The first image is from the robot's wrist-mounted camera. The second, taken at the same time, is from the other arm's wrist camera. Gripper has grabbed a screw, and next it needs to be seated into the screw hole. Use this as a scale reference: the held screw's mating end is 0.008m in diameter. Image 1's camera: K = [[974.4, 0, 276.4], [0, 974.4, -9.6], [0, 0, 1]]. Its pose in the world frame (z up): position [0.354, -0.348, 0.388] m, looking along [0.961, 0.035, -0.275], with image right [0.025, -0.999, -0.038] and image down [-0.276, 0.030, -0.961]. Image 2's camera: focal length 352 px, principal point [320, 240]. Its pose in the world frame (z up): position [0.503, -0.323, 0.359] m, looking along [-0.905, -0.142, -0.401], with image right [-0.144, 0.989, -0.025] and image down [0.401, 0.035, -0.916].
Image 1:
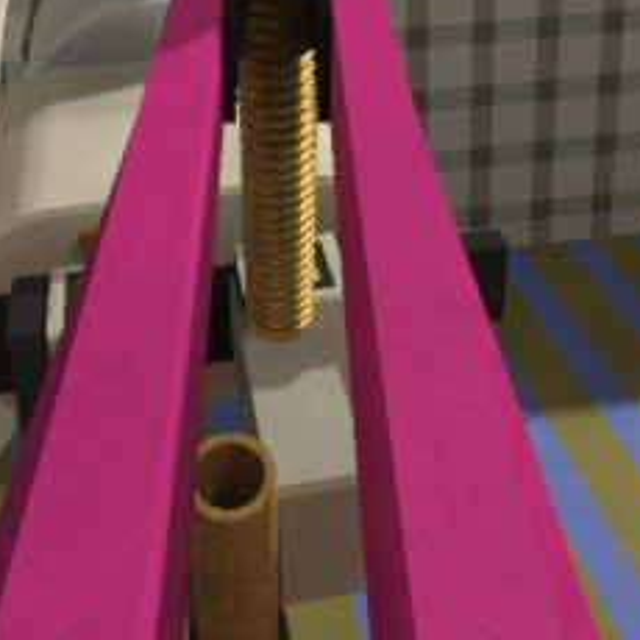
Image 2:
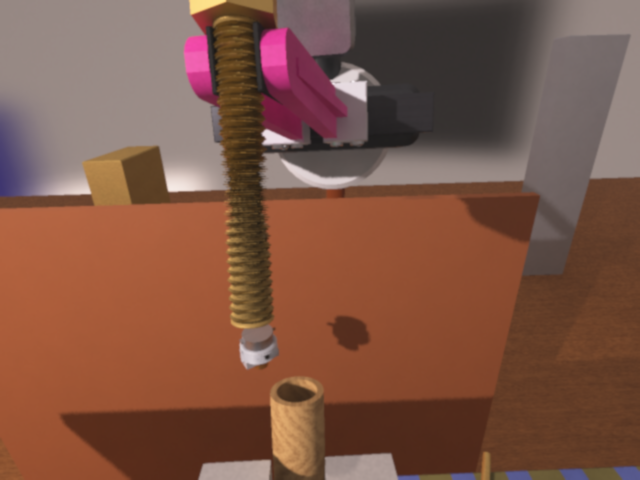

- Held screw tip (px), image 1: [279, 316]
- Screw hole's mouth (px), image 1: [229, 475]
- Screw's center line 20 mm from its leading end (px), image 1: [278, 188]
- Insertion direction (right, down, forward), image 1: [0.01, 0.85, 0.52]
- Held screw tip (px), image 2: [252, 321]
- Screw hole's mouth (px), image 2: [297, 390]
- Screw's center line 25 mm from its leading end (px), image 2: [245, 181]
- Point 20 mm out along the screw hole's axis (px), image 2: [293, 297]
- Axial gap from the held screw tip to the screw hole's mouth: 18 mm
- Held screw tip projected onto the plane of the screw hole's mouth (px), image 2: [257, 412]
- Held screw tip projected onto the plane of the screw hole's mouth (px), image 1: [279, 413]

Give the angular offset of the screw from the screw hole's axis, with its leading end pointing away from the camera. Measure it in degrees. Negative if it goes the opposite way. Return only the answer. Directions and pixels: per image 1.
0.0

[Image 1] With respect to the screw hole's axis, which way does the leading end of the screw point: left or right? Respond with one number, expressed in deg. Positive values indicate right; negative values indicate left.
0.0

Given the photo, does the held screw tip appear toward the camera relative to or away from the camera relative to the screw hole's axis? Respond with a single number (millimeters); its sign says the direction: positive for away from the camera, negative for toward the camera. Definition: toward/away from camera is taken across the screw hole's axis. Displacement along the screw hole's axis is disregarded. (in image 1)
+8
